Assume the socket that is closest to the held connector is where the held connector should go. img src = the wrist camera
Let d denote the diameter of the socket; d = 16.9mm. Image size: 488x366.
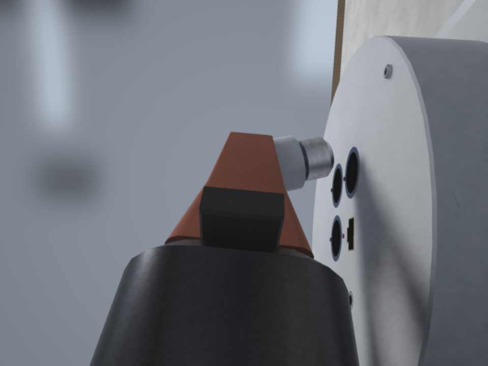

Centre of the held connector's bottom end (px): (327, 155)
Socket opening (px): (351, 172)
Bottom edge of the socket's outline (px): (349, 193)
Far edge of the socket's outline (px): (346, 171)
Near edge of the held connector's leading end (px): (333, 155)
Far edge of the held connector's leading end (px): (321, 156)
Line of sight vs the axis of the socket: 75°
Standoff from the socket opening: 10.8 mm
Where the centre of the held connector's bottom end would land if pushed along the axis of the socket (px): (354, 157)

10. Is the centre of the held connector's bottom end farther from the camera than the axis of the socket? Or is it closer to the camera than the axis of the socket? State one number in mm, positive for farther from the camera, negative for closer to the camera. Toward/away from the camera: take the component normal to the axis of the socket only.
-2.0

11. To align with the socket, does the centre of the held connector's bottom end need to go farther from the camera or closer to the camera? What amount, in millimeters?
2.0 mm farther

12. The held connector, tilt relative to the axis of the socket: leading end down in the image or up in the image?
Up

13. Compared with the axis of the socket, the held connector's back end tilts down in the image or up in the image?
Down

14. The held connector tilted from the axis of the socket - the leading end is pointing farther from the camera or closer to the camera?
Farther

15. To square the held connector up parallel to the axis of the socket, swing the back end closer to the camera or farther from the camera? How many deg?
14° farther
